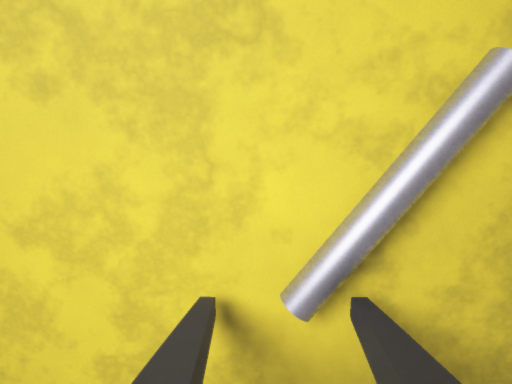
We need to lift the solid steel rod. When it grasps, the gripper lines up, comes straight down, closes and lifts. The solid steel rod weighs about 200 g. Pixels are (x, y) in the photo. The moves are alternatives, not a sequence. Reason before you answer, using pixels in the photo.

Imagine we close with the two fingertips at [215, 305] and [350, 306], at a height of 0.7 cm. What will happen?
Way in: clear.
The fingers overlap it by 0.9 cm from their tips.
They meet a corner or a slope.
That's too steep for friction to hold.
Answer: It slips out as the fingers close.

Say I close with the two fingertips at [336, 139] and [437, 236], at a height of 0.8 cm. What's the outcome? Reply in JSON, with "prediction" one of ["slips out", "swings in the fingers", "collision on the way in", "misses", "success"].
Way in: clear.
The fingers overlap it by 0.9 cm from their tips.
Width at the pads: 1.6 cm
Once gripped, the pads press on it about 5° from head-on.
Weight: about 200 g
Center of mass: [393, 194], 0.1 cm horizontally from the middle of where it's gripped
The pads can hold that.
Answer: {"prediction": "success"}
